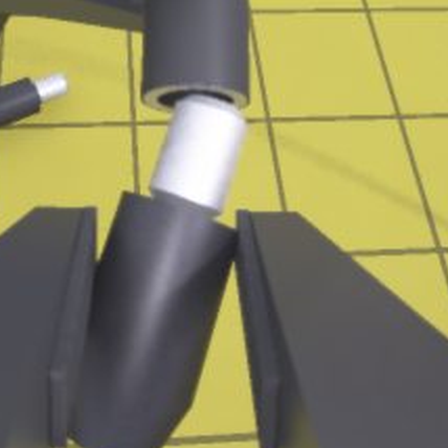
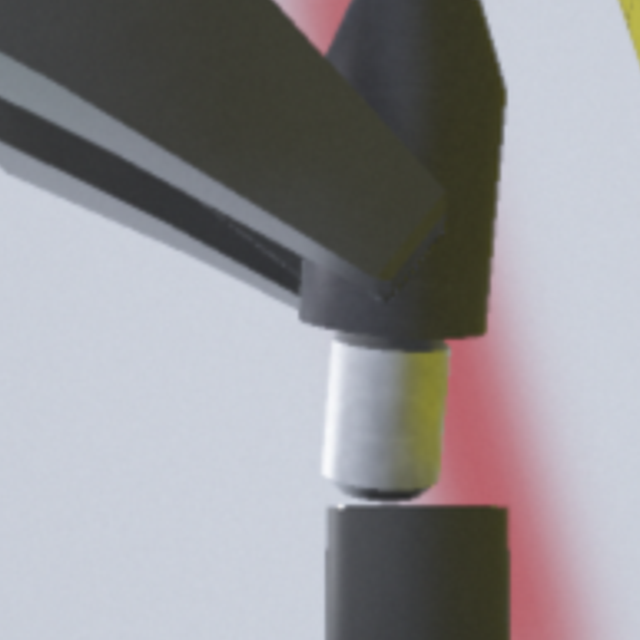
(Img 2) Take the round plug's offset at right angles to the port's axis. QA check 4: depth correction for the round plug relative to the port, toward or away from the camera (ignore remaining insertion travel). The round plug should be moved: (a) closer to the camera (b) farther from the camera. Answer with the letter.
a
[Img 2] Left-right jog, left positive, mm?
-3.1 mm
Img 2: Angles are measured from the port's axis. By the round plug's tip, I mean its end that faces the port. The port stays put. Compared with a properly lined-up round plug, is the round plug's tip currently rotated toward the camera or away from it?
The tip is rotated 17° away from the camera.
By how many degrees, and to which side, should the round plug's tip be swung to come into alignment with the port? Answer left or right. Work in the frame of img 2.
4 degrees, right
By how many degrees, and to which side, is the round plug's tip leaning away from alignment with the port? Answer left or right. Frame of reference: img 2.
4 degrees, left
